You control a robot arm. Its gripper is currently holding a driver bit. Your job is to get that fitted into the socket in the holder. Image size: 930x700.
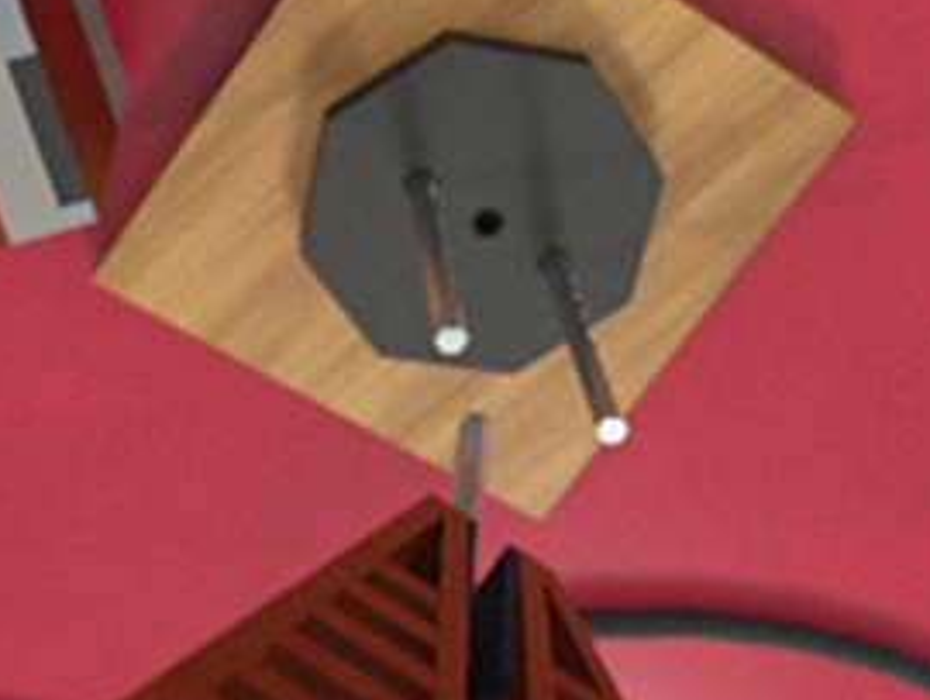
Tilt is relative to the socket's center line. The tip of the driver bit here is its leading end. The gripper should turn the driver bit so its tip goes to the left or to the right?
So the tip goes to the left.
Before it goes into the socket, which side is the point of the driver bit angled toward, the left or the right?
It's angled toward the right.
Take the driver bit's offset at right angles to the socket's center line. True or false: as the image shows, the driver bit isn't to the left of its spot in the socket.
False
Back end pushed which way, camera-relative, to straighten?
Away from the camera.
